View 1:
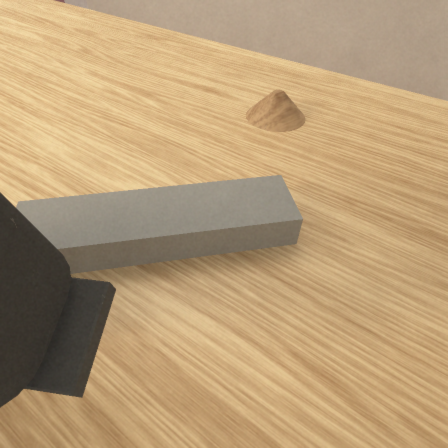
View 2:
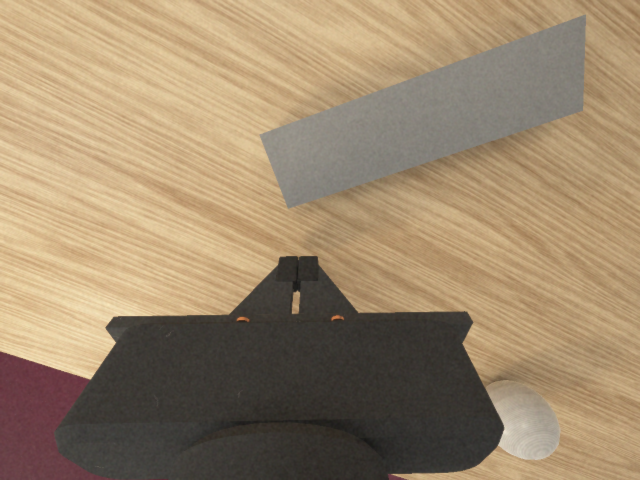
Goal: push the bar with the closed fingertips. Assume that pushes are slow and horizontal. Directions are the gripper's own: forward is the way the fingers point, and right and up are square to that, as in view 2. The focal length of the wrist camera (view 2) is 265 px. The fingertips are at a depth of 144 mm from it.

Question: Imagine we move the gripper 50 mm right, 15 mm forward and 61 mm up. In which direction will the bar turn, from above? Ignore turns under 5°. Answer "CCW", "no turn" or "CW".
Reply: CW

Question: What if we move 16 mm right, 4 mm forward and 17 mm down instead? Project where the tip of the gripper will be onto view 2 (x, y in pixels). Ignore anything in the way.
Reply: (328, 280)

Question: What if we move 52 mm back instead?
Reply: (292, 348)
